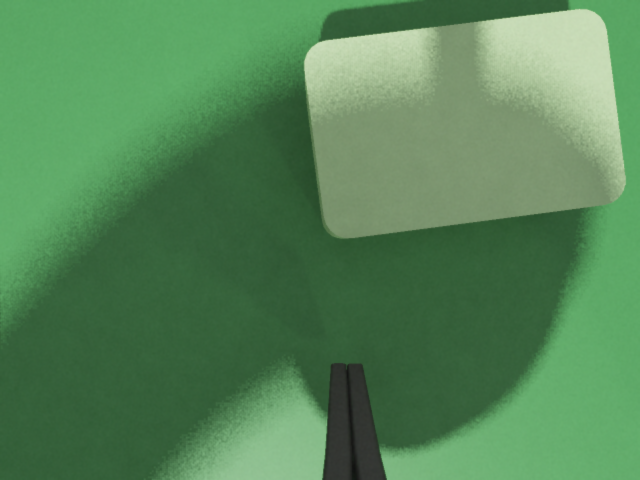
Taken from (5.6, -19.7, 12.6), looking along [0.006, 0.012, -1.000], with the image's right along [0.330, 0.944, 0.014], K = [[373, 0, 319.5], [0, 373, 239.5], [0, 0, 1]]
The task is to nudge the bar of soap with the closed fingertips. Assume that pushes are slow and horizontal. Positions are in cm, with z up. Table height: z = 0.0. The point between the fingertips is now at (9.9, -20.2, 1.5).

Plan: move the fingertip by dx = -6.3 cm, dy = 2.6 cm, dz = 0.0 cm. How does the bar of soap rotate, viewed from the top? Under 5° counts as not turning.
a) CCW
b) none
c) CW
c

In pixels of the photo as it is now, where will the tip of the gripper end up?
(359, 152)

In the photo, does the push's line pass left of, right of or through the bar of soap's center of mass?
Left of it
